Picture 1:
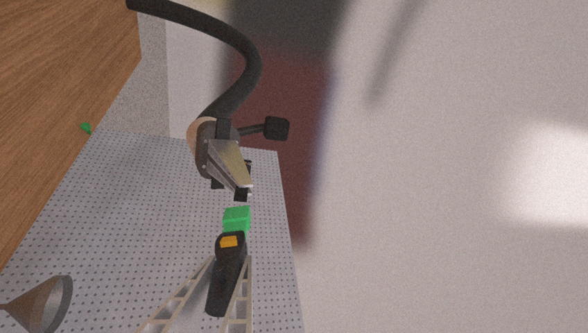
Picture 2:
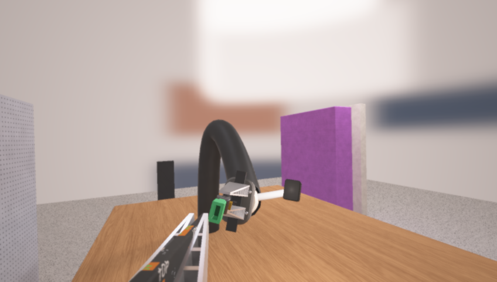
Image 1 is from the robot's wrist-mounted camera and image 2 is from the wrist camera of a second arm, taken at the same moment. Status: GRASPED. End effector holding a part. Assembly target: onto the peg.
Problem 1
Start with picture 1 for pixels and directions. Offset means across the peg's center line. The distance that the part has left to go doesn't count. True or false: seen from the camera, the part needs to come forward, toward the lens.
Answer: False
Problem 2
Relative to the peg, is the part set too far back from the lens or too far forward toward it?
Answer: Too far forward toward the lens, 3.8 mm.
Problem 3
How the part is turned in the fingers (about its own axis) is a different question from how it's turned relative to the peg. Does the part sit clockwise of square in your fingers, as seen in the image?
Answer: No
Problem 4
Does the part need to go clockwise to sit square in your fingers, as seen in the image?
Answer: Yes
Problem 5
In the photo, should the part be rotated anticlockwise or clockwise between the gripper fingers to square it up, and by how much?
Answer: It should be rotated 4° clockwise between the fingers.
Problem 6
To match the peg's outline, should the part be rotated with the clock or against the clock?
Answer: with
